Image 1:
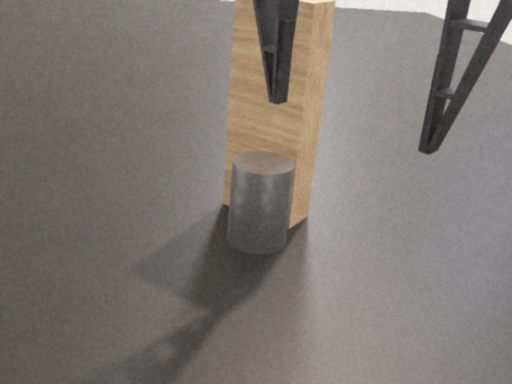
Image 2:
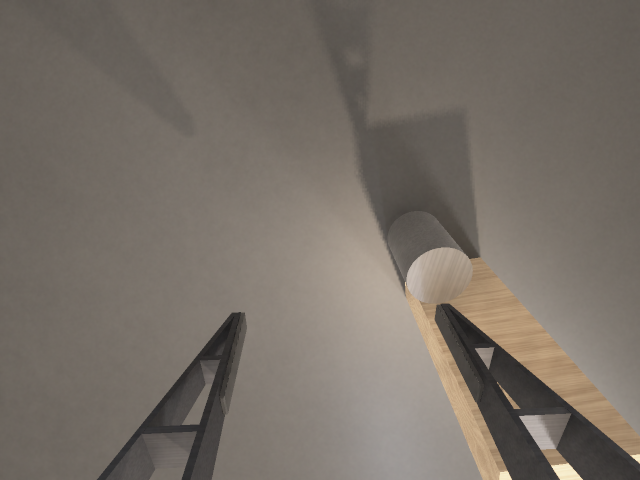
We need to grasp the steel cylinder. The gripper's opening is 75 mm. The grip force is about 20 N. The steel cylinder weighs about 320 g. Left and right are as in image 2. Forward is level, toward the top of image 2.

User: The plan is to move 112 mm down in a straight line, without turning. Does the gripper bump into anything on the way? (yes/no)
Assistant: yes
